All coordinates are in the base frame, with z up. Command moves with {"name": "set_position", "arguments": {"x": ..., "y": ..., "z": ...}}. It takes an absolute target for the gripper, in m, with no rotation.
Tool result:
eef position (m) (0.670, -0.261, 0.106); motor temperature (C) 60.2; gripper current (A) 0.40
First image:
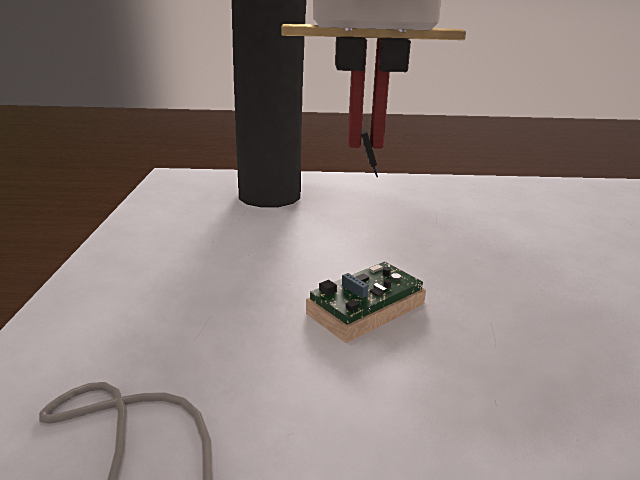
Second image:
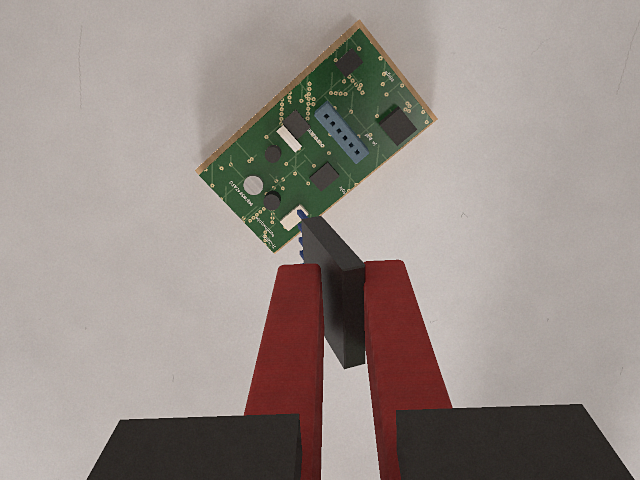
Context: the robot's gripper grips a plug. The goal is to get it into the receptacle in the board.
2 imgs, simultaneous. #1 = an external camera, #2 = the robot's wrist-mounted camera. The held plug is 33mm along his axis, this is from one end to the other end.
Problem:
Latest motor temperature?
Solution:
60.2 C
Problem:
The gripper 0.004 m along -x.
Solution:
{"name": "set_position", "arguments": {"x": 0.666, "y": -0.261, "z": 0.106}}
